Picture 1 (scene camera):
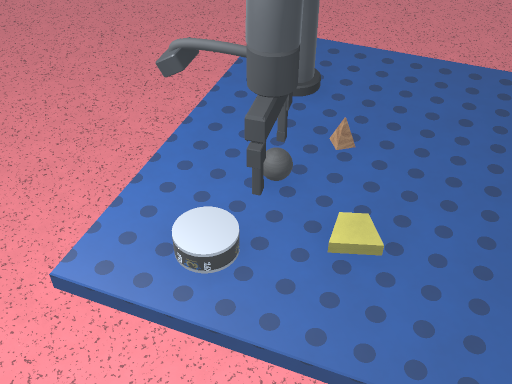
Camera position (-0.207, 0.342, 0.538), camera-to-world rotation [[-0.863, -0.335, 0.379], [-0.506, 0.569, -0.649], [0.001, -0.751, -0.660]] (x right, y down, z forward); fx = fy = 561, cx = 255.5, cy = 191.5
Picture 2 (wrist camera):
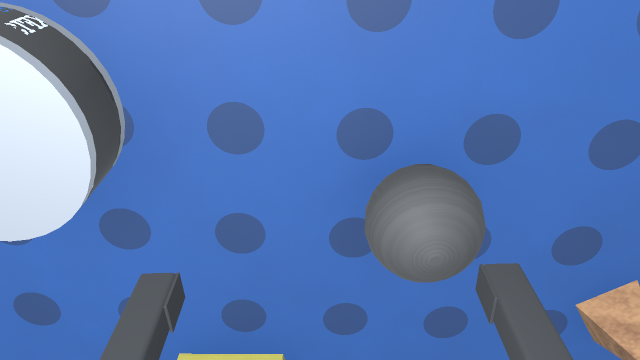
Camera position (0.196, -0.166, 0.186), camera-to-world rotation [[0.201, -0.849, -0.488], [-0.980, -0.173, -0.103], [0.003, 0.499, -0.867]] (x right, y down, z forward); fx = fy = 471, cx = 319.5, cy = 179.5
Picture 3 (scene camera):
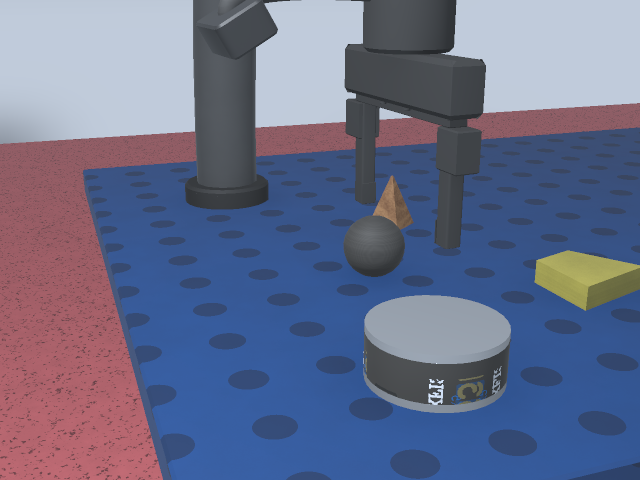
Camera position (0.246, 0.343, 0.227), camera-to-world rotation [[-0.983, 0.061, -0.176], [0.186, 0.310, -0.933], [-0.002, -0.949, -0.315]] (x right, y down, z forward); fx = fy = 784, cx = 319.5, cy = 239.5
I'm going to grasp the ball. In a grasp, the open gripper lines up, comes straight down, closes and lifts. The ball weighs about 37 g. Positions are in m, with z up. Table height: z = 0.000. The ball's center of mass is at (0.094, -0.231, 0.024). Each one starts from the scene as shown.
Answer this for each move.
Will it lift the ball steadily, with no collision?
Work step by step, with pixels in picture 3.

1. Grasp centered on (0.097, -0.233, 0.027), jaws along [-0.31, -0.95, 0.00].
Open fingertips: (365, 265) and (373, 222)
Their height above the table: 0.027 m
Way in: clear.
The fingers overlap it by 0.022 m from their tips.
Width at the pads: 0.047 m
Once gripped, the pads press on it about 10° from head-on.
Weight: about 37 g
Center of mass: (374, 246), 0.003 m horizontally from the middle of where it's gripped
The pads can hold that.
Answer: Yes

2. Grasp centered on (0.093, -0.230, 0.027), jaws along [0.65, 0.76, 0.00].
Open fingertips: (344, 263) and (403, 225)
Their height above the table: 0.027 m
Way in: clear.
The fingers overlap it by 0.022 m from their tips.
Width at the pads: 0.047 m
Once gripped, the pads press on it about 10° from head-on.
Weight: about 37 g
Center of mass: (374, 246), 0.002 m horizontally from the middle of where it's gripped
The pads can hold that.
Answer: Yes
